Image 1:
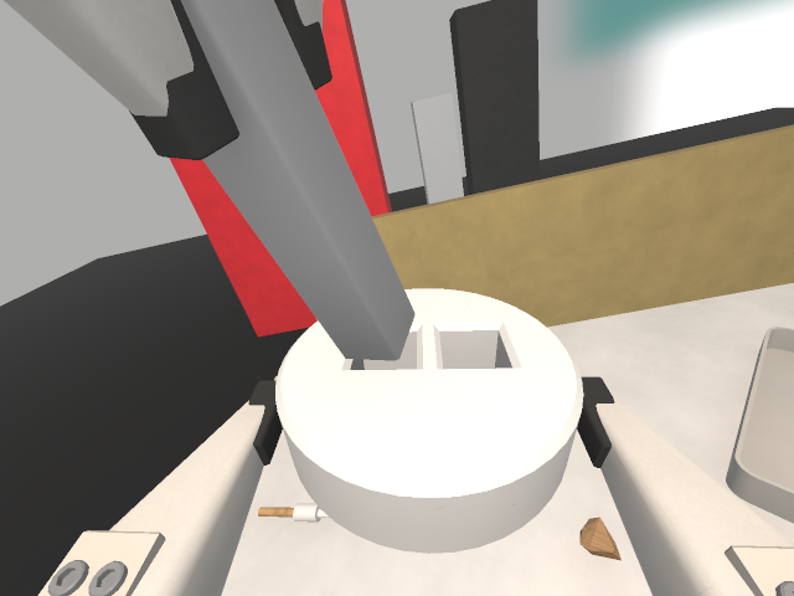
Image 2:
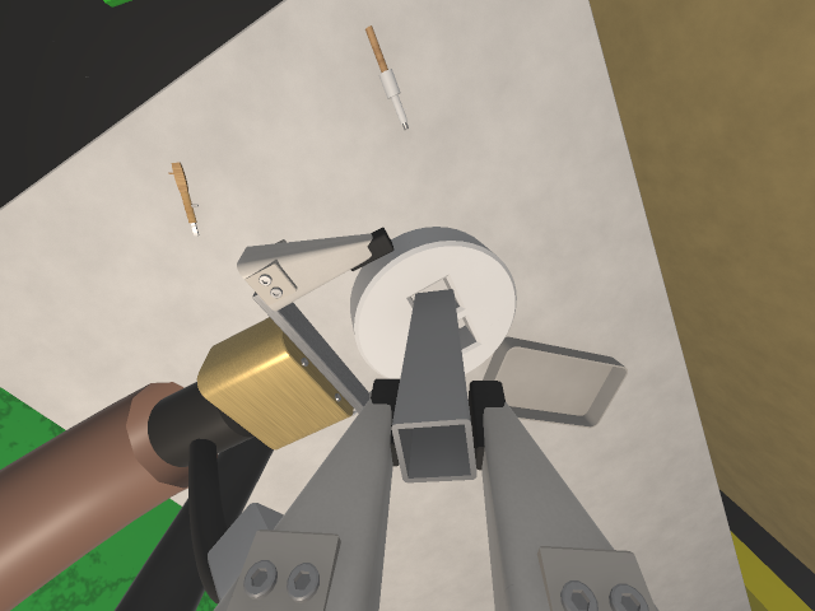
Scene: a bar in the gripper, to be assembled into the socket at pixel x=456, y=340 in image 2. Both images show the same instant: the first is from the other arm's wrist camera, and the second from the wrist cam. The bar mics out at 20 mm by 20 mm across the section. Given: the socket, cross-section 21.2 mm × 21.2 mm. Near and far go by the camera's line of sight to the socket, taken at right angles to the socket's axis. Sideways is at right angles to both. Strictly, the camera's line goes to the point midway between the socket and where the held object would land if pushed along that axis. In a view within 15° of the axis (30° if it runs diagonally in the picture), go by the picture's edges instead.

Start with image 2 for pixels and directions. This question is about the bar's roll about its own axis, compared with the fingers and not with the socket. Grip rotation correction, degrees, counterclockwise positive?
-7°

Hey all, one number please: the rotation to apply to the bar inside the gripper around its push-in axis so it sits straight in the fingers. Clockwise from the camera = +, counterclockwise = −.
7°

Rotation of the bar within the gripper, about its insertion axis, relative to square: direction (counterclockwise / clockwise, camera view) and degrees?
counterclockwise, 7°

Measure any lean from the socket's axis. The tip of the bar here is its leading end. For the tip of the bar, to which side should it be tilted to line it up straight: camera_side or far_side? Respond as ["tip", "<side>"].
["tip", "camera_side"]

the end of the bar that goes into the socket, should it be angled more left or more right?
left

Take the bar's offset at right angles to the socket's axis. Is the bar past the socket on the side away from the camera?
No

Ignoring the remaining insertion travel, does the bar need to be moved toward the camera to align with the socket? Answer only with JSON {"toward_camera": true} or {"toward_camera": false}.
{"toward_camera": false}

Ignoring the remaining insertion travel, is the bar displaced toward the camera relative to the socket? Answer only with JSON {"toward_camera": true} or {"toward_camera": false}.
{"toward_camera": true}

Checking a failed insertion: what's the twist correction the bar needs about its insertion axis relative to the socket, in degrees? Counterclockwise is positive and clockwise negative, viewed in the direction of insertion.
18°
